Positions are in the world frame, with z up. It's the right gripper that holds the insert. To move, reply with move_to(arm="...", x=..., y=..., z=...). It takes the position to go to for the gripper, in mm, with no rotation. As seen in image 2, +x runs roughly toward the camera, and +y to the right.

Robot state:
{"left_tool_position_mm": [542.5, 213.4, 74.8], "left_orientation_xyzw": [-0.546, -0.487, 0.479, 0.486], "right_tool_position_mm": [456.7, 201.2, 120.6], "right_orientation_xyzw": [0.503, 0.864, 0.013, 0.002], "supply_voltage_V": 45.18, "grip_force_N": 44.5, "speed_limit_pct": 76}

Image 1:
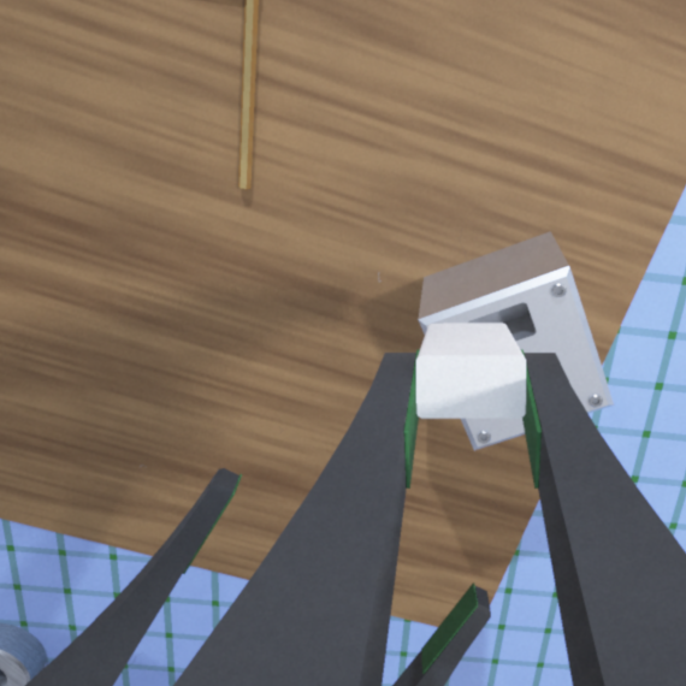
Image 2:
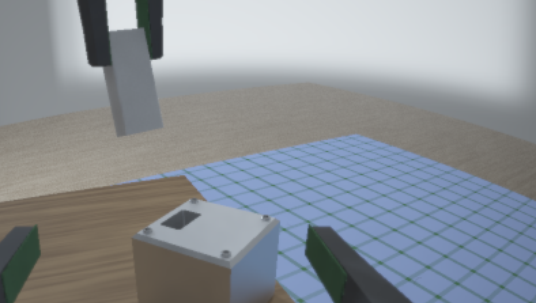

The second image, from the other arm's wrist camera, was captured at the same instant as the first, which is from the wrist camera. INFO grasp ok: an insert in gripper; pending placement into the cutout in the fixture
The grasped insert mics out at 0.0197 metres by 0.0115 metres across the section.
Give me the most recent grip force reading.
44.5 N
